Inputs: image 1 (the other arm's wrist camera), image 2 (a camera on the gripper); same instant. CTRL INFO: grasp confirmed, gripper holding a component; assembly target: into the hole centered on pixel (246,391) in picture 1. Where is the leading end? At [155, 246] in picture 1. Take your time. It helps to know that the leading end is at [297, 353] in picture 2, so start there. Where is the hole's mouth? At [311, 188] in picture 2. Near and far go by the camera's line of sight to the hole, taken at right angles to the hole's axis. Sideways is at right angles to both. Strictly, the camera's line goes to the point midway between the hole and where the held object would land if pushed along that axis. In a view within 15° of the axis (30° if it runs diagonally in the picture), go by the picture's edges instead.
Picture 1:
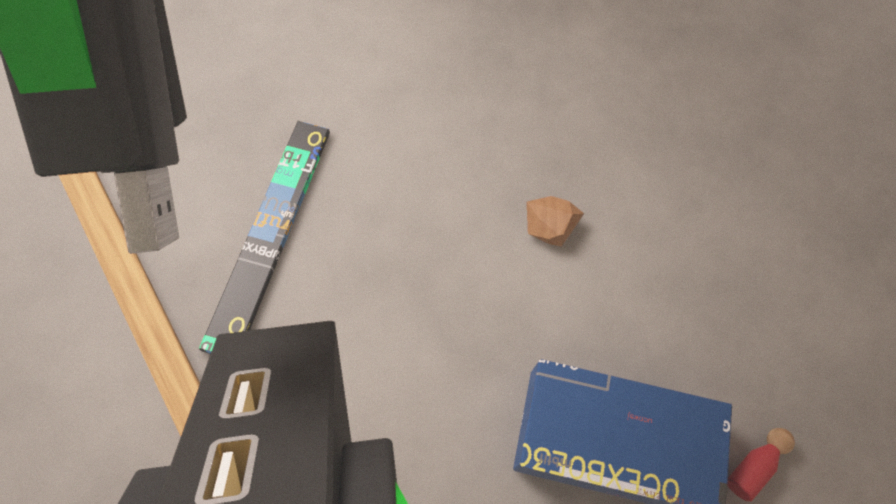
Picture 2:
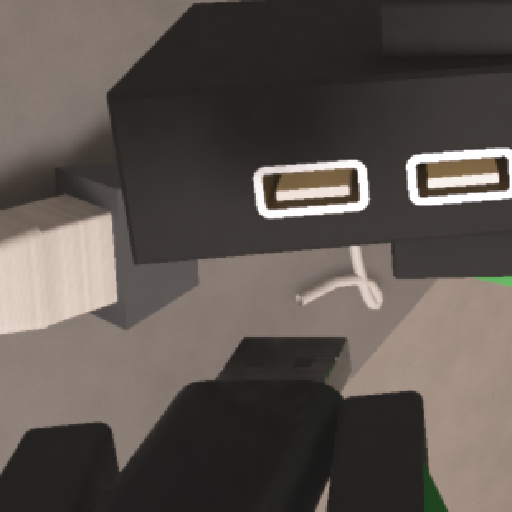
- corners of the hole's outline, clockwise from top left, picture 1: [236, 374], [265, 370], [257, 410], [225, 415]
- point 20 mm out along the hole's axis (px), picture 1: [225, 285]
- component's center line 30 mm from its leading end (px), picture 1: [120, 45]
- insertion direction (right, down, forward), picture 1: [0.06, 0.93, 0.36]
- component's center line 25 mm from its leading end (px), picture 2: [217, 493]
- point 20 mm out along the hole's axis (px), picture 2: [296, 250]
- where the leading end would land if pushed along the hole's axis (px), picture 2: [318, 251]
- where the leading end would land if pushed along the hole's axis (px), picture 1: [191, 399]
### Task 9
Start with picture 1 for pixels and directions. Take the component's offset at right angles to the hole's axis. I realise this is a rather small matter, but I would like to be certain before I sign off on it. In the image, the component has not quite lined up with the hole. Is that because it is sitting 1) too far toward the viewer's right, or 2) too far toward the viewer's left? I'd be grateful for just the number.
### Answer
2
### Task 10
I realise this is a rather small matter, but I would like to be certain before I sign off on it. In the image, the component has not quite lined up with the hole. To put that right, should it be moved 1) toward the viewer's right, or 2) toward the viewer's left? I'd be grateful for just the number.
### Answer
1
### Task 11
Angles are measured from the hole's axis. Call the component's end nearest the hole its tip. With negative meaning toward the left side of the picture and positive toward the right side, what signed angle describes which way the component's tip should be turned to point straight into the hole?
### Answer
+3°
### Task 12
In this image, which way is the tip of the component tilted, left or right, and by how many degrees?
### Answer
Left, 3 degrees
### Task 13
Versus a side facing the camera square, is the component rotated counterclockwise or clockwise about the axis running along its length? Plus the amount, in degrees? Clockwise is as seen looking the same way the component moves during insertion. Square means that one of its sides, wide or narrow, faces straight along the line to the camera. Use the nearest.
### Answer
clockwise, 17°
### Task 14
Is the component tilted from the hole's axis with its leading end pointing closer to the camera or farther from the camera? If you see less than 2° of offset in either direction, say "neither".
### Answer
closer
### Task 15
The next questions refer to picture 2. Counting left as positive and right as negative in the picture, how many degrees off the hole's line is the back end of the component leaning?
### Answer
10°
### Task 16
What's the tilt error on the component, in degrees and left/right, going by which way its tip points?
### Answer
10° right
